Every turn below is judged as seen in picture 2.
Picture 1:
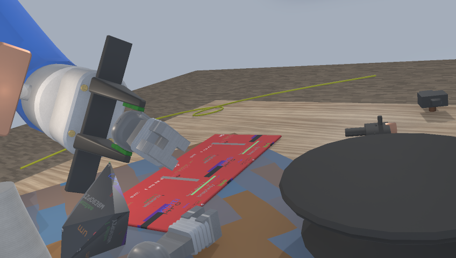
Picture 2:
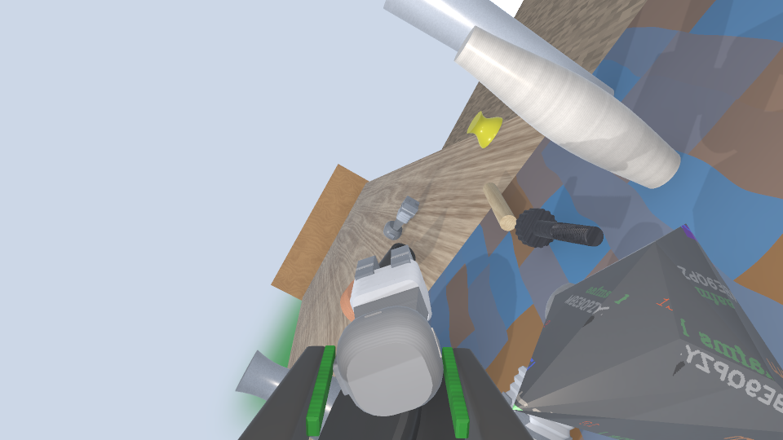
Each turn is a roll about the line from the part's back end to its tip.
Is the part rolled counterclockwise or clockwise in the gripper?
counterclockwise

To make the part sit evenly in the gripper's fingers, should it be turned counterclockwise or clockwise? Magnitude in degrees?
clockwise, 20 degrees
